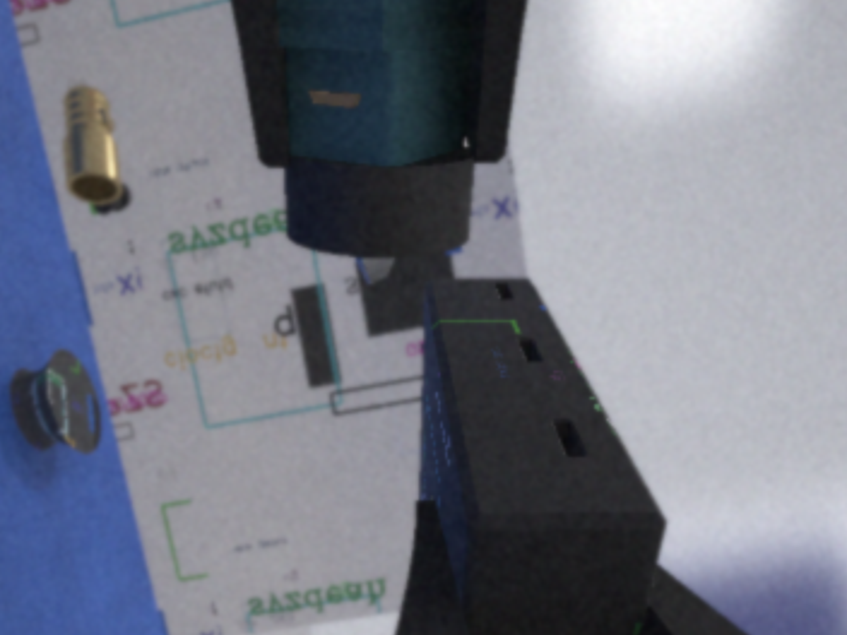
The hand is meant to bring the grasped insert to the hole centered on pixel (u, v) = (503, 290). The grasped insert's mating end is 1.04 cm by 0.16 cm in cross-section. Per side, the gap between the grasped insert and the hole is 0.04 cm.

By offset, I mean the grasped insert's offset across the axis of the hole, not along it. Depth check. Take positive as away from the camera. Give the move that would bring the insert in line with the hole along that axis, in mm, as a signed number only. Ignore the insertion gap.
+50.6

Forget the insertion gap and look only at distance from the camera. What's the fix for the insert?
Move it away from the camera.

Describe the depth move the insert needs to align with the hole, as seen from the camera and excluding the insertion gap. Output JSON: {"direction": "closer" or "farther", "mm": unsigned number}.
{"direction": "farther", "mm": 50.6}

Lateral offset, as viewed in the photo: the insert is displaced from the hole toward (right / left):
Left

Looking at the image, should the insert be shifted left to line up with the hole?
No

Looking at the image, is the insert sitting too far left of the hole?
Yes
